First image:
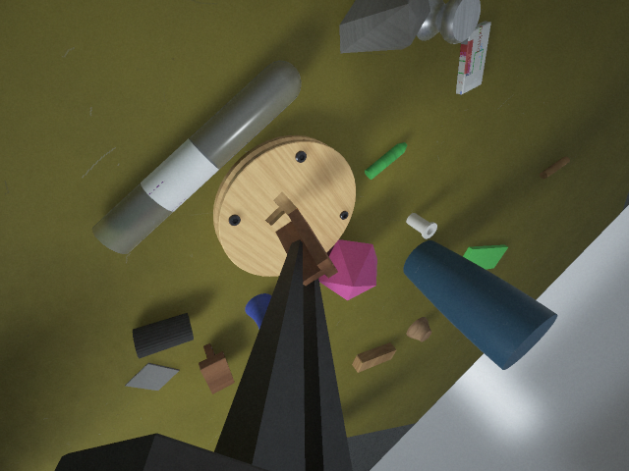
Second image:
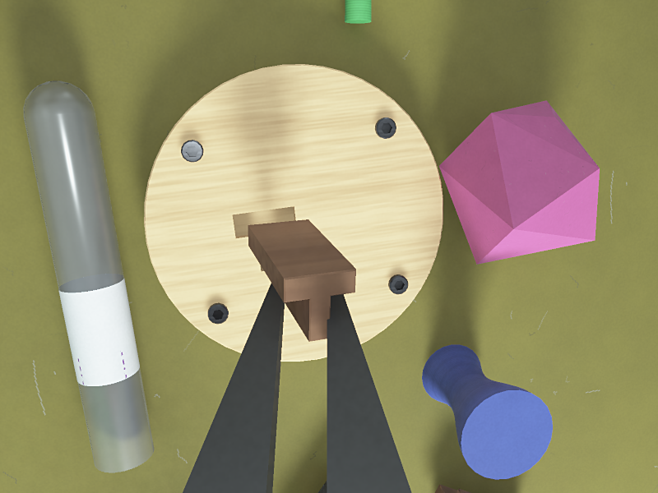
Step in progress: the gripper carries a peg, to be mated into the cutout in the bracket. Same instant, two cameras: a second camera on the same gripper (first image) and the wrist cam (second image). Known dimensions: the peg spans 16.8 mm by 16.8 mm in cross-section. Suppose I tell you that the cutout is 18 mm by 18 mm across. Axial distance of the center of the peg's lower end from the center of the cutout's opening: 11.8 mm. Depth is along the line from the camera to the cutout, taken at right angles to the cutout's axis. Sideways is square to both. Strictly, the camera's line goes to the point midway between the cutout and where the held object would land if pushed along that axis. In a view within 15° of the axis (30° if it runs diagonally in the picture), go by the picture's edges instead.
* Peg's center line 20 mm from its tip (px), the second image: [300, 280]
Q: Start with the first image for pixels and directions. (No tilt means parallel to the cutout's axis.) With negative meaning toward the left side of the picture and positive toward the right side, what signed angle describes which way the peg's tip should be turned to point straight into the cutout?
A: -9°
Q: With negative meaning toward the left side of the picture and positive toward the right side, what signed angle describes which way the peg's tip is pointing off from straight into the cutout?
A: +9°
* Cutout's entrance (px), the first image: [279, 212]
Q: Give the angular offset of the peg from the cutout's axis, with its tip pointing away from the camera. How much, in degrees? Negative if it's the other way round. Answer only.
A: -9
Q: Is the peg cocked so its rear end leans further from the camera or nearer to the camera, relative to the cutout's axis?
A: Further
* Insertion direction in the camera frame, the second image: [-0.19, -0.22, 0.96]
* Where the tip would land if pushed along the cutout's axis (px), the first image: [280, 214]
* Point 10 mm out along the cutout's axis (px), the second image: [270, 248]
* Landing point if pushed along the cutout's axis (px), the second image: [274, 241]
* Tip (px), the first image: [290, 224]
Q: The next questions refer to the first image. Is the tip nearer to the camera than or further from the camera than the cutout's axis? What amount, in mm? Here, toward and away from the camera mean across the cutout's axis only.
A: Further, 2 mm
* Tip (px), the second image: [278, 250]
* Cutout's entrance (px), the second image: [267, 240]
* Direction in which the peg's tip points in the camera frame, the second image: [-0.34, -0.36, 0.87]
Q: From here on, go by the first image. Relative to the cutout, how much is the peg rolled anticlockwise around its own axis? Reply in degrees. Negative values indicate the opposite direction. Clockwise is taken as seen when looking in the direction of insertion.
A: -5
